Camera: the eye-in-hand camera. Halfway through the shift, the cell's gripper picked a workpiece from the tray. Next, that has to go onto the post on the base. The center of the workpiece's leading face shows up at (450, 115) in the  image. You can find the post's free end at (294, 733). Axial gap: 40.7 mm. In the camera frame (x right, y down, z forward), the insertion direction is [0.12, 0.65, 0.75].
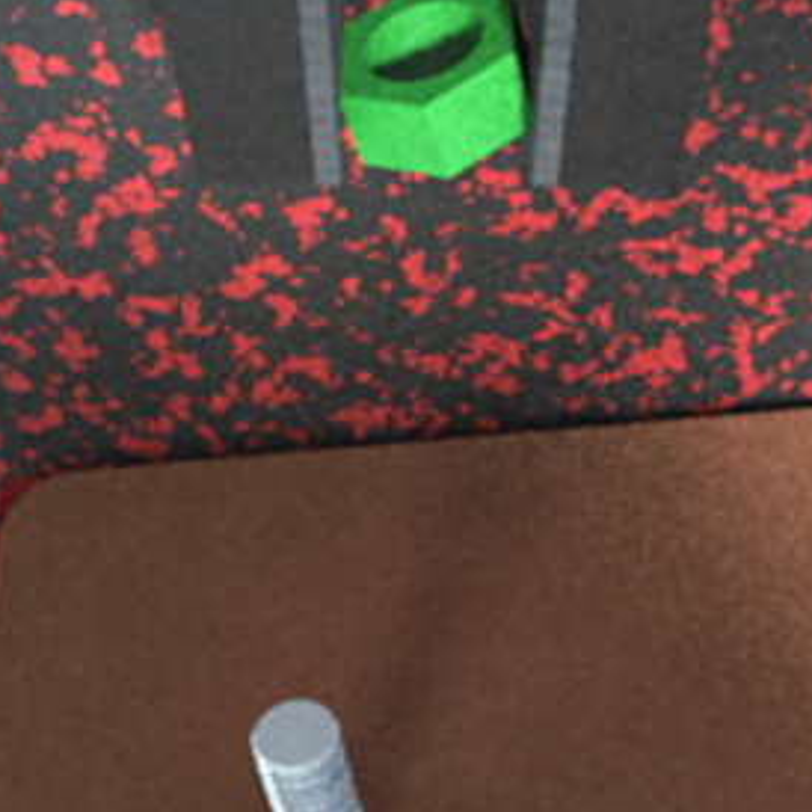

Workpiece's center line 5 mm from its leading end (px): (424, 42)
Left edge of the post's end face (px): (251, 742)
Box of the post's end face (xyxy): [251, 698, 338, 769]
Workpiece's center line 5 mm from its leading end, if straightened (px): (438, 39)
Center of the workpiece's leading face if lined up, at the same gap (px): (160, 274)
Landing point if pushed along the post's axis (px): (519, 589)

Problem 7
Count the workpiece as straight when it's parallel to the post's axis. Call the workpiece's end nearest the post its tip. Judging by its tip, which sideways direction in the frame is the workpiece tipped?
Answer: Right

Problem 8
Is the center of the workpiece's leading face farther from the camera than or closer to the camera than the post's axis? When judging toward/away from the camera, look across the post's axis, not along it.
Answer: Farther

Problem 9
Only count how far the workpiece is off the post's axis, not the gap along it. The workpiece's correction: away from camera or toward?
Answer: Toward the camera.
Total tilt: 9°
